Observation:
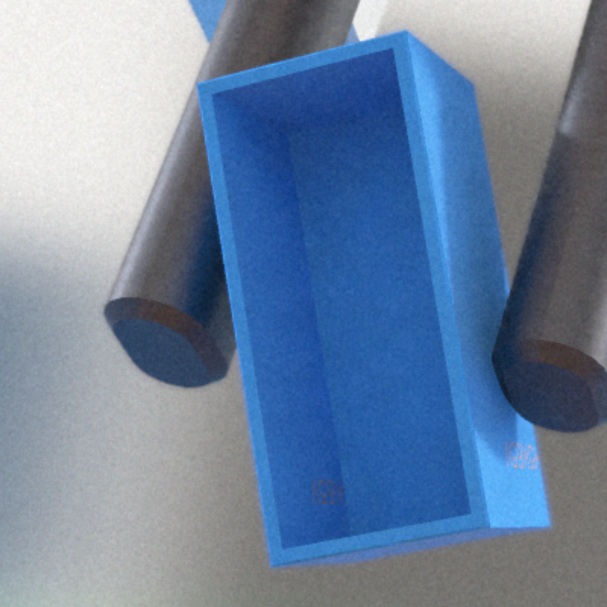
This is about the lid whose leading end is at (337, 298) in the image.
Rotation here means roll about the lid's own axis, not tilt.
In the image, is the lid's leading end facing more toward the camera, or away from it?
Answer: Toward
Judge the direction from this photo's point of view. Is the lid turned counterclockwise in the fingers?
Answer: Yes
